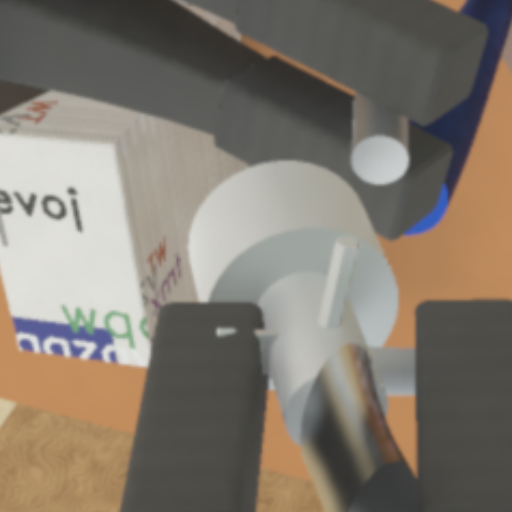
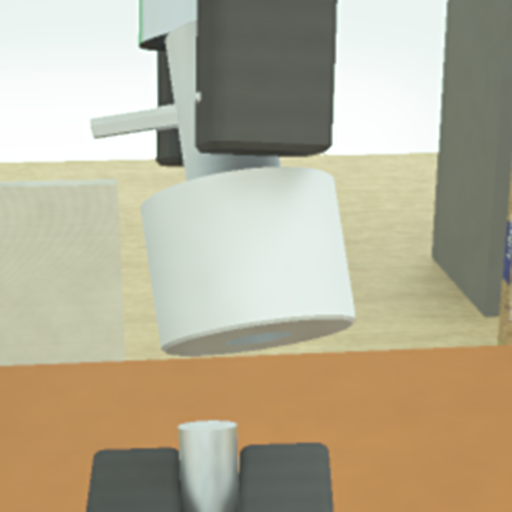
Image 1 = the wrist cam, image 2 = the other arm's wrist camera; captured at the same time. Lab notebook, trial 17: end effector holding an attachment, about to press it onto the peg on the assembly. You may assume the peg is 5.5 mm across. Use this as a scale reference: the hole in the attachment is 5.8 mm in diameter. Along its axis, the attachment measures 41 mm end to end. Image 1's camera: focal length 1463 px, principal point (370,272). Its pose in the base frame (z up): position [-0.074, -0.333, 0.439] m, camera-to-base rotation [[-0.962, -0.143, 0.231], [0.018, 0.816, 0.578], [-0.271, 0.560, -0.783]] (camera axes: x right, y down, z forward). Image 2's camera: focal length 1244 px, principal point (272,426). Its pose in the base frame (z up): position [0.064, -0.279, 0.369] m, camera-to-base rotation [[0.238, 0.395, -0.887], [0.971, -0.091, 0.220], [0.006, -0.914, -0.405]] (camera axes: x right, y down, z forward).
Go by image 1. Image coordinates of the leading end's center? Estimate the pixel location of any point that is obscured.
(278,239)
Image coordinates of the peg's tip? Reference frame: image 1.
(379,160)
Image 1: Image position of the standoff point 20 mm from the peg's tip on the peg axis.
(376,284)
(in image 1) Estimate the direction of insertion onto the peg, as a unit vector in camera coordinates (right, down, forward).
[0.02, -0.60, 0.80]
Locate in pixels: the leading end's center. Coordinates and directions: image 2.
(259,338)
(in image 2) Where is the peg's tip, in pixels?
(207,425)
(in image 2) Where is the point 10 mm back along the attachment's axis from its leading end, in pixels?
(241,224)
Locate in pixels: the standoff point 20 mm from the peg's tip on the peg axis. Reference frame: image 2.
(198,209)
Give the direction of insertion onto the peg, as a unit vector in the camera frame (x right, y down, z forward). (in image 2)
[0.03, 0.99, 0.16]
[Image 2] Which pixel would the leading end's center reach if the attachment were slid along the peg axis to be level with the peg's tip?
(262,439)
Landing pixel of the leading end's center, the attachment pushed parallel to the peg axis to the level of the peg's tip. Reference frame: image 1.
(284,187)
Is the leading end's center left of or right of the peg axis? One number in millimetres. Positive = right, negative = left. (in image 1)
-9.0
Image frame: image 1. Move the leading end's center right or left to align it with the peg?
Right
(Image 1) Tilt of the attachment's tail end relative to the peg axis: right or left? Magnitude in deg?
13° right
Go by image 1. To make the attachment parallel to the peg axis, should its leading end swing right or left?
Right
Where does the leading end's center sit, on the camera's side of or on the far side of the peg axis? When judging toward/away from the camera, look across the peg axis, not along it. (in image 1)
Far side
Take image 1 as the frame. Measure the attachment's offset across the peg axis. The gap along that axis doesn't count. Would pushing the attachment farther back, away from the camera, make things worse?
Yes
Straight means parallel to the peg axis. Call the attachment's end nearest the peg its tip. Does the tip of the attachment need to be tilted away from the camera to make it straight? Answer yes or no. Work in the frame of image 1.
no
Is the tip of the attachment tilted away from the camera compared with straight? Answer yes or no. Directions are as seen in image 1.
yes
